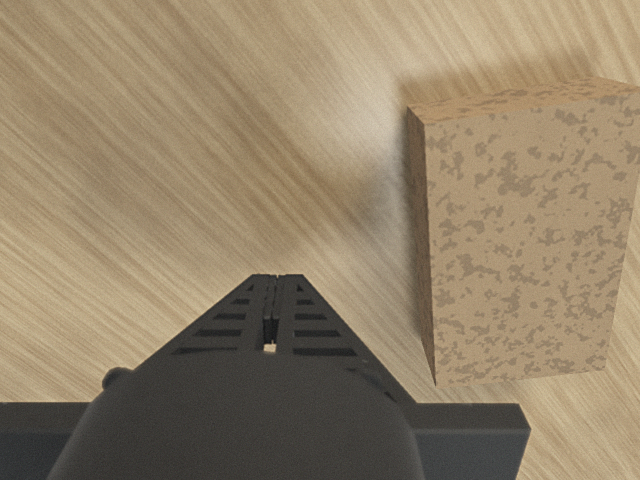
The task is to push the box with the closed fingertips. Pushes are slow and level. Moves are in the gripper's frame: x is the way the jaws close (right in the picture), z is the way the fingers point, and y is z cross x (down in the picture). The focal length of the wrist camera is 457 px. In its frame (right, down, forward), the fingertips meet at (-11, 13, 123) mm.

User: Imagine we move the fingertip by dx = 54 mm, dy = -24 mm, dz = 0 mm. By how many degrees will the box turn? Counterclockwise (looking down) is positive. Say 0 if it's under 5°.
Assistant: -26

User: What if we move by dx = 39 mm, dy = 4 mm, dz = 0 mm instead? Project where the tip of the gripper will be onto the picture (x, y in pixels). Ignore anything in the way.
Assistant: (419, 300)
